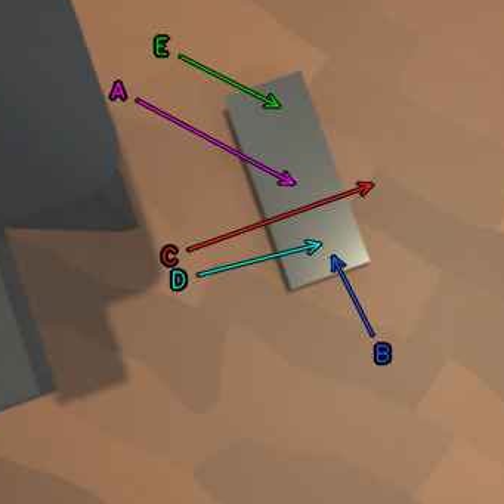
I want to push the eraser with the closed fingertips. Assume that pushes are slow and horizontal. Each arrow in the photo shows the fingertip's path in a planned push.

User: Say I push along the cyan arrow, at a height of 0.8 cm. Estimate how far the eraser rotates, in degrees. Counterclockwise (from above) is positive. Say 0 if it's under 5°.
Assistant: 23
